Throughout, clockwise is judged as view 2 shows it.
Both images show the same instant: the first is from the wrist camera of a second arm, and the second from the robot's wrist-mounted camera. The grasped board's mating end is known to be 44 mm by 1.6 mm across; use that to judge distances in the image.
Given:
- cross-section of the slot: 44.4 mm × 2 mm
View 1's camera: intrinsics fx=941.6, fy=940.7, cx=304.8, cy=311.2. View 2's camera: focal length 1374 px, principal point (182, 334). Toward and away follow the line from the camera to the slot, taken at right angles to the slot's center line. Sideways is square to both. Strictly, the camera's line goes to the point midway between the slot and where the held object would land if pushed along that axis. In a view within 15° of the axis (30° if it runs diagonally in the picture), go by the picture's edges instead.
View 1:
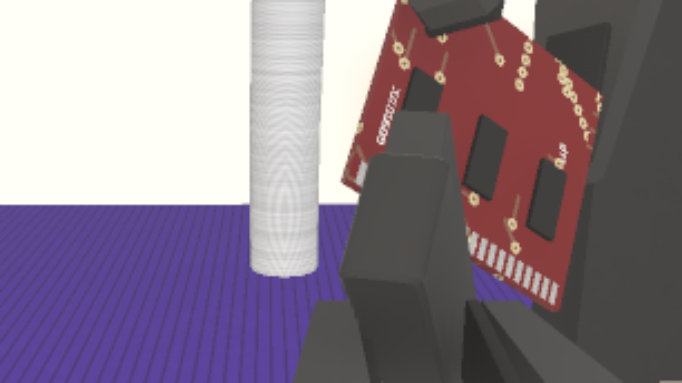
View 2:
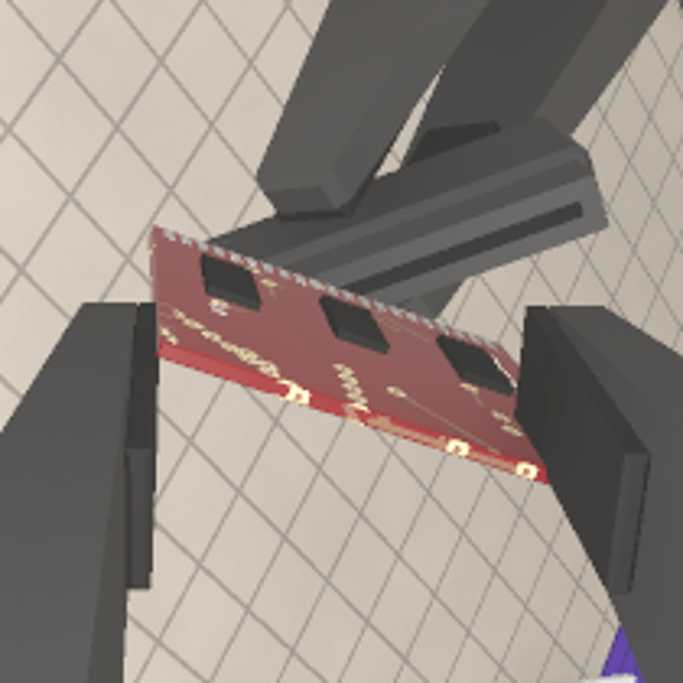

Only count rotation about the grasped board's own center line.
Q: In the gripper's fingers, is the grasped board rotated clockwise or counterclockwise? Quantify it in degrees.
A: clockwise, 19°

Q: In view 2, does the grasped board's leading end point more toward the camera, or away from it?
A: away

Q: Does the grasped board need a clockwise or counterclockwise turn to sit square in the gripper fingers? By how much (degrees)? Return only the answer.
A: counterclockwise, 19°
